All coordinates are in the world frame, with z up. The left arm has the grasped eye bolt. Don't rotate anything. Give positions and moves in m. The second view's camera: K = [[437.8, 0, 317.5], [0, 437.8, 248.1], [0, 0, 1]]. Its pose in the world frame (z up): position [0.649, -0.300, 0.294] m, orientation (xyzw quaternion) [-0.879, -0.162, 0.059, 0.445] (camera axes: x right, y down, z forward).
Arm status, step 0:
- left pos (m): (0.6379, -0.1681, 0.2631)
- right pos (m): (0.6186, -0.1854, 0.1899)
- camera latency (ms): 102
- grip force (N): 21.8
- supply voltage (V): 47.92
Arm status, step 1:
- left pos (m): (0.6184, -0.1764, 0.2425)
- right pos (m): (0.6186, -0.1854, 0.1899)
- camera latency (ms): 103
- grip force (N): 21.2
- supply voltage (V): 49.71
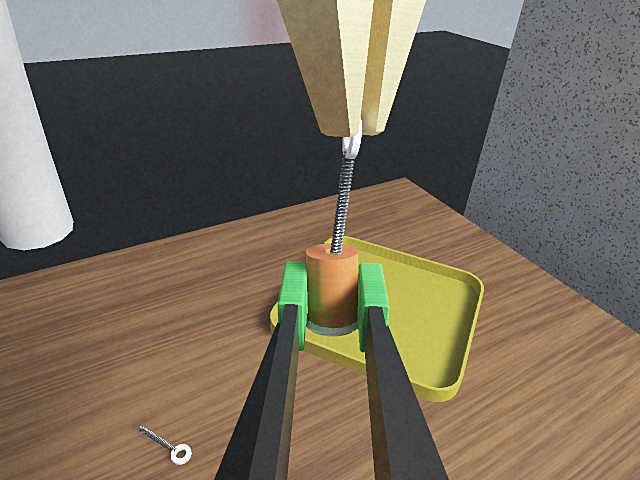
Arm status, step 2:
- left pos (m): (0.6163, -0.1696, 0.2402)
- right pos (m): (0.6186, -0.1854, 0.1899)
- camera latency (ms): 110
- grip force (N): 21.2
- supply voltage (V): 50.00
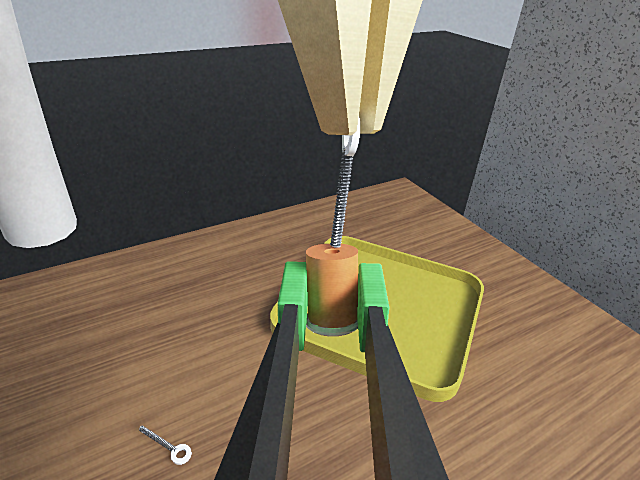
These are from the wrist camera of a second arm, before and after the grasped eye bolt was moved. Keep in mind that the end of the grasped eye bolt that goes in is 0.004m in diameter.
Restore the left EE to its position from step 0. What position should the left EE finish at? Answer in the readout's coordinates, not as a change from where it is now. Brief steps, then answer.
Now at (0.6163, -0.1696, 0.2402)
Move by (0.0216, 0.0015, 0.0229)
x: 0.6163 + 0.0216 = 0.6379
y: -0.1696 + 0.0015 = -0.1681
z: 0.2402 + 0.0229 = 0.2631
Answer: (0.6379, -0.1681, 0.2631)
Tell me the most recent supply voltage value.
50.00 V
